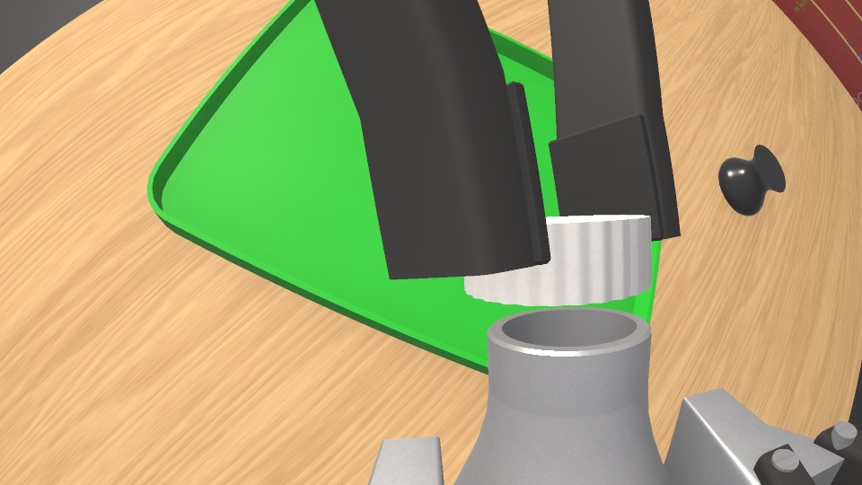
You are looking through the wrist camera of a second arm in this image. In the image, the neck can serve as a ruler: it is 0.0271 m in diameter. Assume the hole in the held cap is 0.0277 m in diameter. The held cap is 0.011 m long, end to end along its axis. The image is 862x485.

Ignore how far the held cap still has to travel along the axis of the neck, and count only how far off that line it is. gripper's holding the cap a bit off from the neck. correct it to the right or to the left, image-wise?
to the right
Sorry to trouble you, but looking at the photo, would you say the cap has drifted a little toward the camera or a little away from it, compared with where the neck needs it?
away
